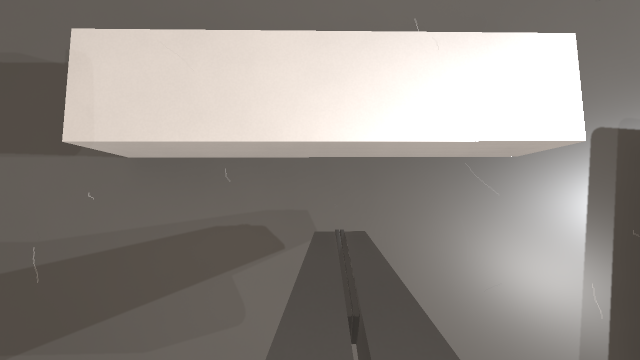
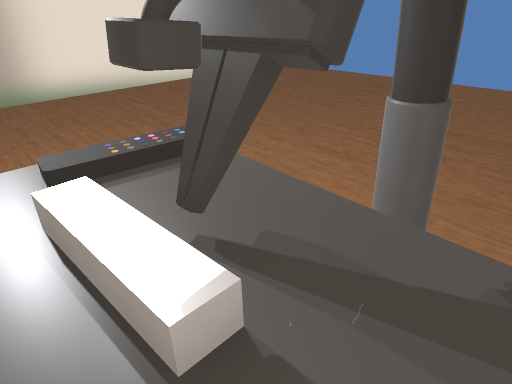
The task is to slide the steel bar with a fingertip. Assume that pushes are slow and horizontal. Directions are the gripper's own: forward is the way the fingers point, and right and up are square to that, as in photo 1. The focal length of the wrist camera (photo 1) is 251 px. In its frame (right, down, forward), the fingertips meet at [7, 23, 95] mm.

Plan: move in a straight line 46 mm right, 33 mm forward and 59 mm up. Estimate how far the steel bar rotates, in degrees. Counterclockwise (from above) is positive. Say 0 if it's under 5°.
21
